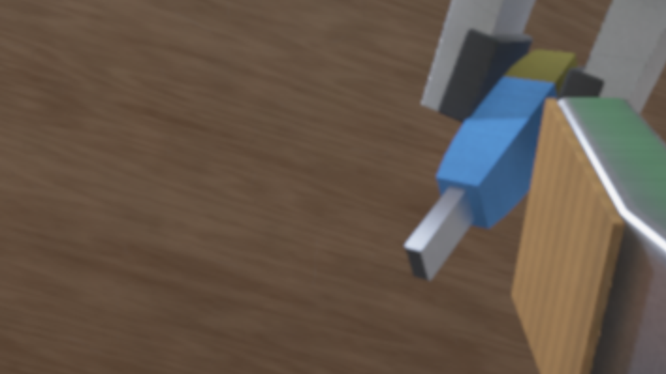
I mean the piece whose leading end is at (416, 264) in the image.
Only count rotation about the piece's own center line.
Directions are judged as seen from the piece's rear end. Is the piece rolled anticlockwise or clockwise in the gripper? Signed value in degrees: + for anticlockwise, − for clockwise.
-19
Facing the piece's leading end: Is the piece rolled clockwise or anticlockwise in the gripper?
Anticlockwise
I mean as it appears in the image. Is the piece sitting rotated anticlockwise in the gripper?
Yes
